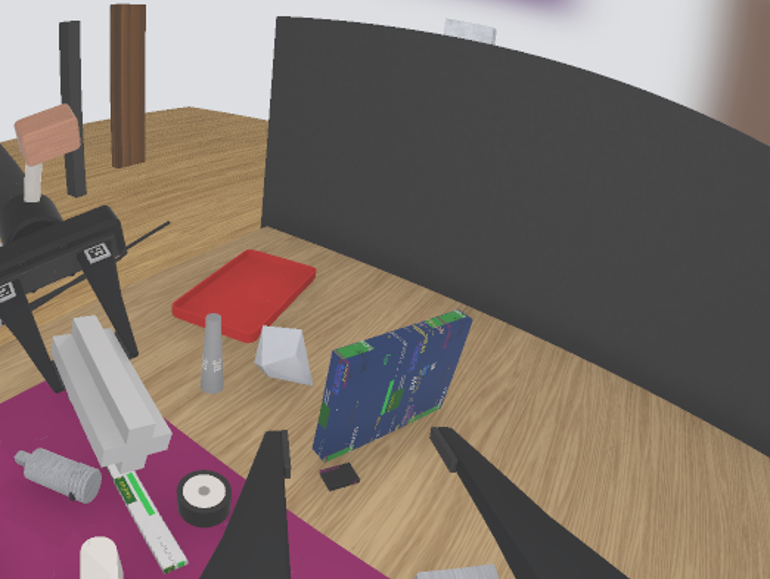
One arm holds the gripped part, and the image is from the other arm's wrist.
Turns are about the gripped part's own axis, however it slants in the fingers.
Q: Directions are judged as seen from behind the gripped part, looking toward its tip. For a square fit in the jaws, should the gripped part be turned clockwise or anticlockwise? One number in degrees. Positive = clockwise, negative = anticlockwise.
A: 21
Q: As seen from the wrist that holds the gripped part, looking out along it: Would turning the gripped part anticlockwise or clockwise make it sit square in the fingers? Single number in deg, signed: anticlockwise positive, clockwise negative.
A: -21
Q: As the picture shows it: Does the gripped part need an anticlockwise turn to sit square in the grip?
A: Yes
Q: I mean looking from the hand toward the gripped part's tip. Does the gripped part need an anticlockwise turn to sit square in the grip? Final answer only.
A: No
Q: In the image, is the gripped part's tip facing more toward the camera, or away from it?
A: Toward
